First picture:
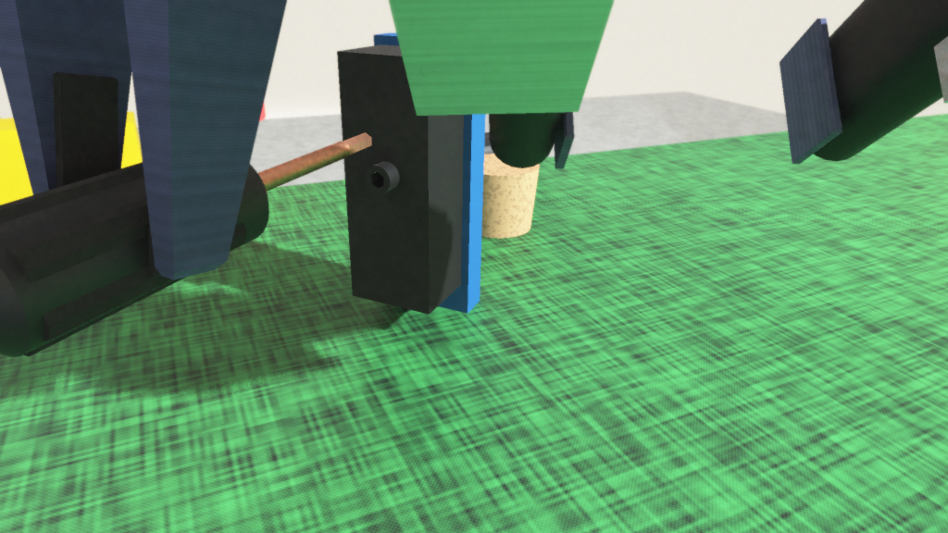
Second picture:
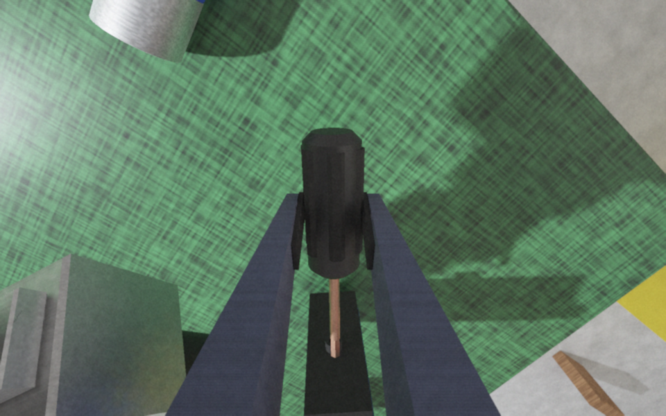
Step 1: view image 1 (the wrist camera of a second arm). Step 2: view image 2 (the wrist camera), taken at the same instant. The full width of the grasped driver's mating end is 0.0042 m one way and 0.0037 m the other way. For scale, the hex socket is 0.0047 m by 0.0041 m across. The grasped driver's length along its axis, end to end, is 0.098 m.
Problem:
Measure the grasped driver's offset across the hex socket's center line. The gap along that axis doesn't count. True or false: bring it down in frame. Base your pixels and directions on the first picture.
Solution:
True
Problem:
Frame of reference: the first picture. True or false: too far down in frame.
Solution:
False
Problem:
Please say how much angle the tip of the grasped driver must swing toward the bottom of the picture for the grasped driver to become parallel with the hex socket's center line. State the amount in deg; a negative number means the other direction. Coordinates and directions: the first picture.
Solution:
0.8
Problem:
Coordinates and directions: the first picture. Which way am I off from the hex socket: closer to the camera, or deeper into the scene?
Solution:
Closer to the camera.
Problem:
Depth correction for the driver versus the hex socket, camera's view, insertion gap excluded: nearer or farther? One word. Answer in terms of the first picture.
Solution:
farther
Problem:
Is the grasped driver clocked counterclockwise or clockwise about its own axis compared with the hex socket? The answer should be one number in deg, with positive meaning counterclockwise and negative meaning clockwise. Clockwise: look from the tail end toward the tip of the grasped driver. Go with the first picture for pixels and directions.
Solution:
-2.2
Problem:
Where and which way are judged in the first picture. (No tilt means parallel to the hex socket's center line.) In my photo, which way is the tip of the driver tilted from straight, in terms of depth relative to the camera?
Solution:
Toward the camera
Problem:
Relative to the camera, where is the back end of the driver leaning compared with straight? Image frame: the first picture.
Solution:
Away from the camera
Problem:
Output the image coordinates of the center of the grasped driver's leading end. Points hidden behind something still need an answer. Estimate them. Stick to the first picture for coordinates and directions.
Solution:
(366, 140)
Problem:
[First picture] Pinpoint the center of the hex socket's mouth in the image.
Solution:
(377, 180)
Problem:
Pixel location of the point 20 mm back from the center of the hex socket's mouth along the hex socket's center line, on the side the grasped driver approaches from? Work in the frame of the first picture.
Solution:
(334, 200)
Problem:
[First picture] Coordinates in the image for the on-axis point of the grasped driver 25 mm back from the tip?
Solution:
(303, 165)
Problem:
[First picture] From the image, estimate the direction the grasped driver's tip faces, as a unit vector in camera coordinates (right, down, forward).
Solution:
[0.44, -0.39, 0.81]
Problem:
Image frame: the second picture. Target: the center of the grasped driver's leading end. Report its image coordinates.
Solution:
(335, 354)
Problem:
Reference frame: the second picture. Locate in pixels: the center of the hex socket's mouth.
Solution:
(333, 339)
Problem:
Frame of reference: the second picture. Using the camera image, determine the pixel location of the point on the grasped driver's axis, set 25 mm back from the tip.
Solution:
(334, 309)
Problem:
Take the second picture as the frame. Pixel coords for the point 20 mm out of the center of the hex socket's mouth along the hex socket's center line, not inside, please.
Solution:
(331, 307)
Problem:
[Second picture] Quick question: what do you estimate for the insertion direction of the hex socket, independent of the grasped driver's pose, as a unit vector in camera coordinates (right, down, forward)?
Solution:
[0.05, 0.91, 0.42]
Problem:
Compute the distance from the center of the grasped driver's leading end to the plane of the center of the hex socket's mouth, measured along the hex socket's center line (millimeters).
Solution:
3
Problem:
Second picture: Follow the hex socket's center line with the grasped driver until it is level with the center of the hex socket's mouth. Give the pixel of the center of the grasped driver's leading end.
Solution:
(335, 360)
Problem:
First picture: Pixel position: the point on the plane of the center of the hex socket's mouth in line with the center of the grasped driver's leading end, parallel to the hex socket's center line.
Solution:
(373, 137)
